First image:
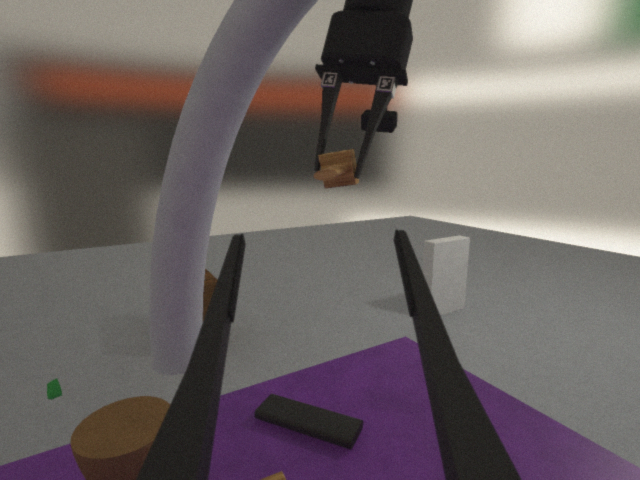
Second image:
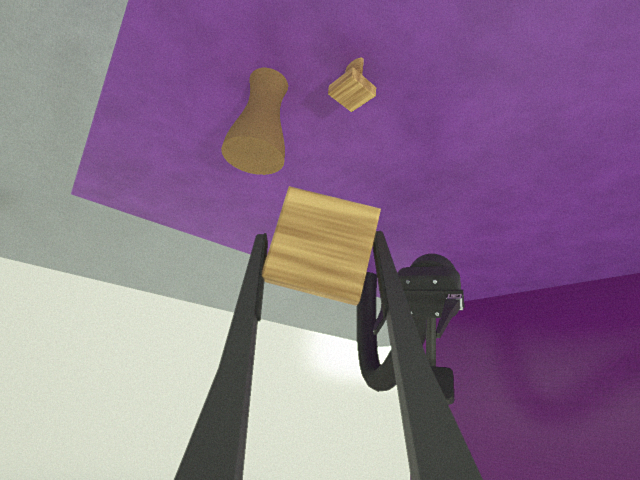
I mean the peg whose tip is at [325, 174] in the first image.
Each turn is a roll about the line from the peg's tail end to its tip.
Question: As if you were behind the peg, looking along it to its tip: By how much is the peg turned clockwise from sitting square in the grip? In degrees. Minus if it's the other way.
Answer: 16

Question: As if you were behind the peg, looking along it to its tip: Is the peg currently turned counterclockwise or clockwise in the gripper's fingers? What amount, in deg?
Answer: Clockwise, 16°
